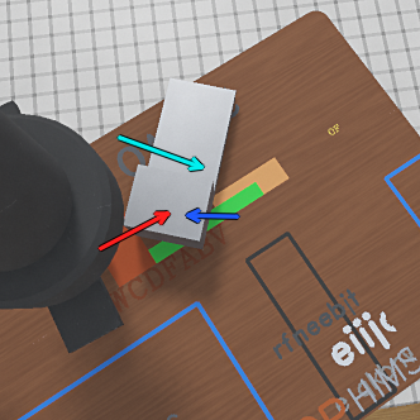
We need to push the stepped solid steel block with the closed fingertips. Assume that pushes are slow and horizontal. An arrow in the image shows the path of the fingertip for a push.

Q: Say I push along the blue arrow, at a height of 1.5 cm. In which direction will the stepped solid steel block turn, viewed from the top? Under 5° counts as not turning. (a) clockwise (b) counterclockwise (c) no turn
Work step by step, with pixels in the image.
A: The push goes from [237, 216] to [188, 215].
In the image, it goes mostly left.
The center of mass is at [180, 179].
The push's line passes below the center of mass.
Pushing left, below the center of mass, turns it clockwise.
Answer: a
